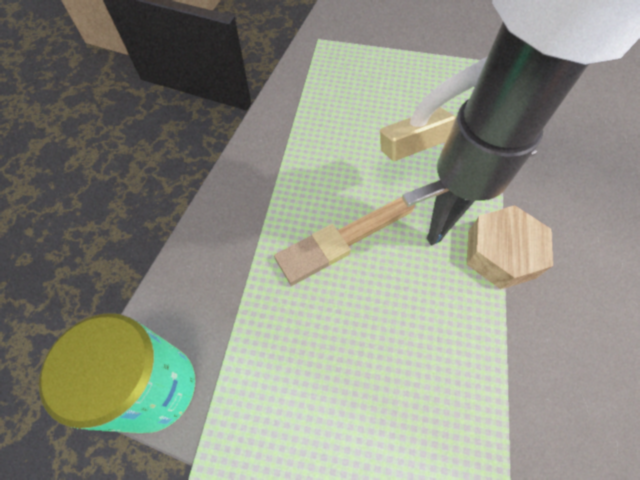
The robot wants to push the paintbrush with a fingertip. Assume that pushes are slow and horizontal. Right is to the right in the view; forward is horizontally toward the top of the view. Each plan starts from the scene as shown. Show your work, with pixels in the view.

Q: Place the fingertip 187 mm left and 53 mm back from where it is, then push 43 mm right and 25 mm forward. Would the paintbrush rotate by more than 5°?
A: Center of mass: (341, 239)
Path: (254, 286) to (298, 263)
Looking along the push, its line passes 1 mm right of the center of mass.
That leaves almost no lever to turn it.
Answer: No

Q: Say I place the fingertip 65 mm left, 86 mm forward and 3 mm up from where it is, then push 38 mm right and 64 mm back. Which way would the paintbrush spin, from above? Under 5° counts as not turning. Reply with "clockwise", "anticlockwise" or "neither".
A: Center of mass: (341, 239)
Path: (368, 173) to (406, 220)
Looking along the push, its line passes 74 mm left of the center of mass.
Pushing on the left turns it clockwise.
Answer: clockwise

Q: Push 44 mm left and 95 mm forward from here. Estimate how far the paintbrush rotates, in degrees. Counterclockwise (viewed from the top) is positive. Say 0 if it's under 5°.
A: Center of mass: (341, 239)
Path: (433, 240) to (386, 168)
Looking along the push, its line passes 90 mm right of the center of mass.
Pushing on the right turns it counterclockwise.
Answer: 23

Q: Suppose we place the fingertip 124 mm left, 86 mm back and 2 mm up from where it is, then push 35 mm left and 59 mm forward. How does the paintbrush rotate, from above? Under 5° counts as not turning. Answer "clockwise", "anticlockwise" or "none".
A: Center of mass: (341, 239)
Path: (317, 317) to (284, 262)
Looking along the push, its line passes 65 mm left of the center of mass.
Pushing on the left turns it clockwise.
Answer: clockwise

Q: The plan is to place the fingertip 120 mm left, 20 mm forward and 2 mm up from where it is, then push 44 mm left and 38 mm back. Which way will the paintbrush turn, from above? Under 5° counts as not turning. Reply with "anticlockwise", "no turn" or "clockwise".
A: Center of mass: (341, 239)
Path: (321, 222) to (279, 254)
Looking along the push, its line passes 29 mm right of the center of mass.
The fingertip meets that side 79° from head-on, so it slides along it, and the force ends up near the center of mass.
Answer: no turn

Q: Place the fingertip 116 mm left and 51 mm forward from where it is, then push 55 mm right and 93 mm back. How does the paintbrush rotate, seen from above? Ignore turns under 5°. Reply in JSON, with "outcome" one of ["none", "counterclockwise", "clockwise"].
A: Center of mass: (341, 239)
Path: (324, 199) to (379, 276)
Looking along the push, its line passes 11 mm left of the center of mass.
Pushing on the left turns it clockwise.
Answer: {"outcome": "clockwise"}
